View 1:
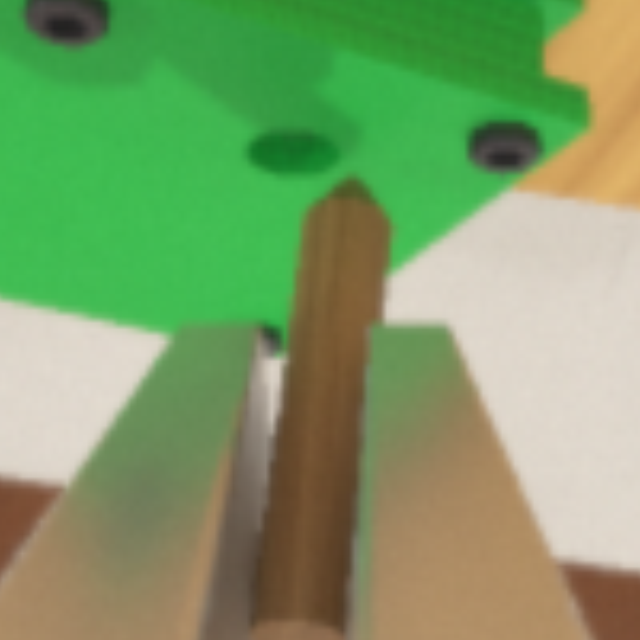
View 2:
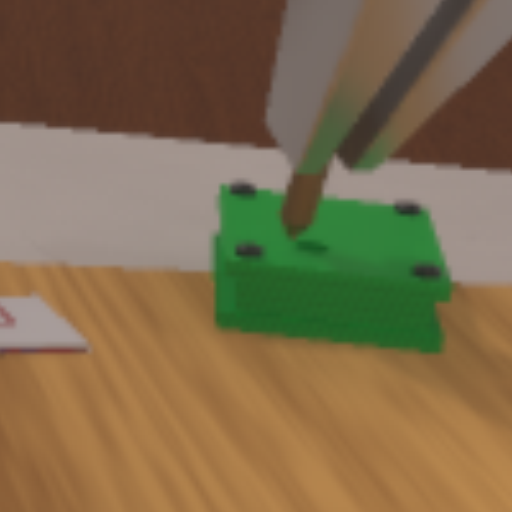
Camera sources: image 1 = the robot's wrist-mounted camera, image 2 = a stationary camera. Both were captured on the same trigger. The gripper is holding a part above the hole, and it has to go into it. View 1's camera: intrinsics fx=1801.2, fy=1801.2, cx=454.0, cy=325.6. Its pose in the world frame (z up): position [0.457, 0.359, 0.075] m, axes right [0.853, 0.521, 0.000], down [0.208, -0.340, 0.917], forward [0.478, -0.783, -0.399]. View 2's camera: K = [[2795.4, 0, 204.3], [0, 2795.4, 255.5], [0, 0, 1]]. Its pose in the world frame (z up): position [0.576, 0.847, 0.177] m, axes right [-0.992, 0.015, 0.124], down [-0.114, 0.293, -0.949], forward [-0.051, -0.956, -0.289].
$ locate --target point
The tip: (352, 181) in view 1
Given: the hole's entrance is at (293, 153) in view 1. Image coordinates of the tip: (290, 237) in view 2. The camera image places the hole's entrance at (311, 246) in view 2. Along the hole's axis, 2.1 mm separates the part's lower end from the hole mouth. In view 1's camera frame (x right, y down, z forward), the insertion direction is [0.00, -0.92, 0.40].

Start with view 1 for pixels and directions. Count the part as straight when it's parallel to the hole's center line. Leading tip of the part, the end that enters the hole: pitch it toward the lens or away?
Toward the lens
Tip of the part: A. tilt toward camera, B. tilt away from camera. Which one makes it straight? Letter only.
A
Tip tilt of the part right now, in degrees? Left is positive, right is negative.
-4°
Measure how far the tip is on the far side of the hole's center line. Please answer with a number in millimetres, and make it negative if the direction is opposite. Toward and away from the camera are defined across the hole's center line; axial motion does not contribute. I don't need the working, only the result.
0.8
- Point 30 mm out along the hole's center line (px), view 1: (280, 468)
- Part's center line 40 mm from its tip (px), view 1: (304, 588)
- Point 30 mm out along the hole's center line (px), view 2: (329, 121)
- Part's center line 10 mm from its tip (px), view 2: (302, 198)
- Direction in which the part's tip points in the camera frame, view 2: [-0.26, 0.89, 0.37]
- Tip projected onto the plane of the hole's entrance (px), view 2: (289, 246)
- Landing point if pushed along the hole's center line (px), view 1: (353, 160)
